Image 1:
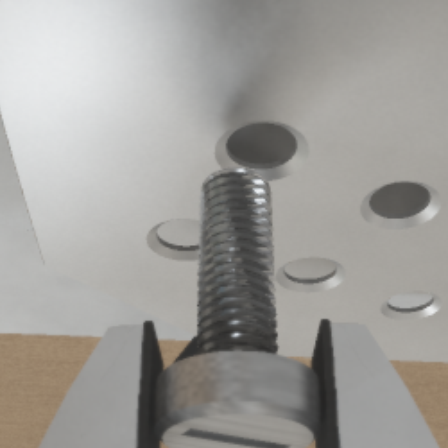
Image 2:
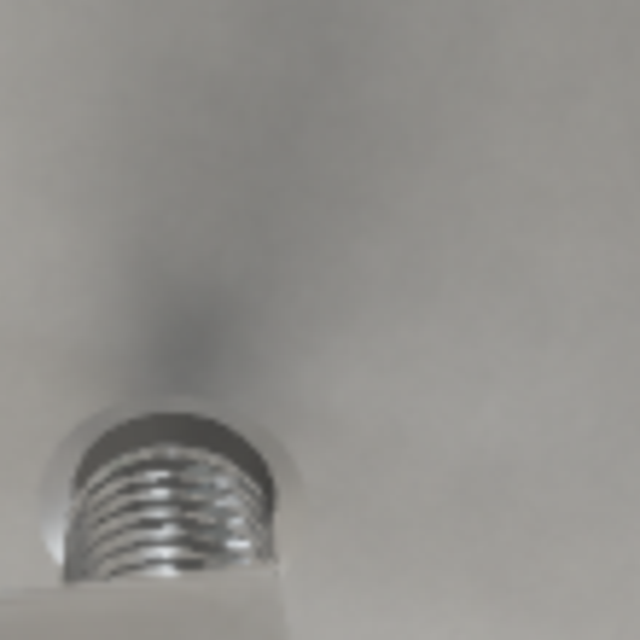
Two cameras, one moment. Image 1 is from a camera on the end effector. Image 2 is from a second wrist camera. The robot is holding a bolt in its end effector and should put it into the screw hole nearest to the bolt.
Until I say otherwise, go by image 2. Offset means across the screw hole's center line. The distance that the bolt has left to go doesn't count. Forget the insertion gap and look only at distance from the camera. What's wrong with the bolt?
Too close to the camera.
